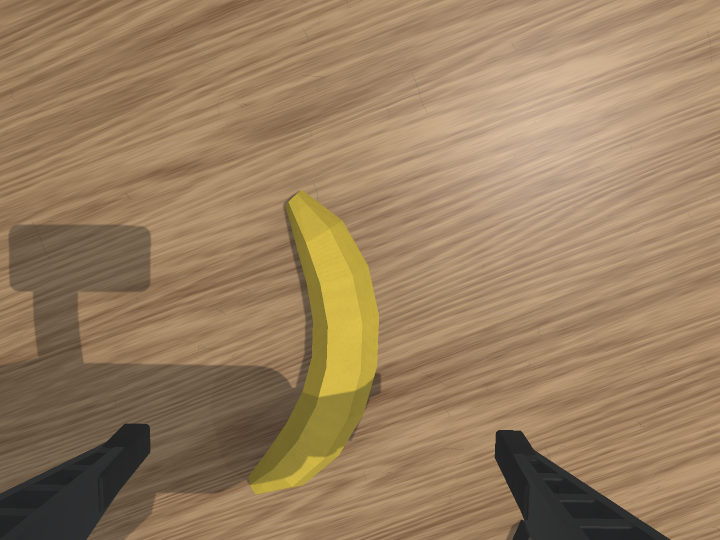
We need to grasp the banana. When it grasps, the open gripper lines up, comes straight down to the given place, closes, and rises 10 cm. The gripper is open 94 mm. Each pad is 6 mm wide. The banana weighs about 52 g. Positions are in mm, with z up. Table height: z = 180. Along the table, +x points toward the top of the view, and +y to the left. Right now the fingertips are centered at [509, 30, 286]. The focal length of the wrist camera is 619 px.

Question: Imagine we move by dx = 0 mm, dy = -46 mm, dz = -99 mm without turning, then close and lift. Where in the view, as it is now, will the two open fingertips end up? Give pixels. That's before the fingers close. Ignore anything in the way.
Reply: [335, 345] and [552, 349]

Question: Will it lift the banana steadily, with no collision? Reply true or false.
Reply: false

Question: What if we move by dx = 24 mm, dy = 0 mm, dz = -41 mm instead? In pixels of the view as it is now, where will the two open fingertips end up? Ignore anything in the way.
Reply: [189, 319] and [470, 324]

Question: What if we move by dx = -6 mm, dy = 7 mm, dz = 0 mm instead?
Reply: [124, 460] and [466, 466]

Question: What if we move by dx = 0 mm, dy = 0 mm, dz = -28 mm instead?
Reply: [180, 403] and [476, 409]

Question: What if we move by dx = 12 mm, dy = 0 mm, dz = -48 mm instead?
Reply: [196, 349] and [466, 353]
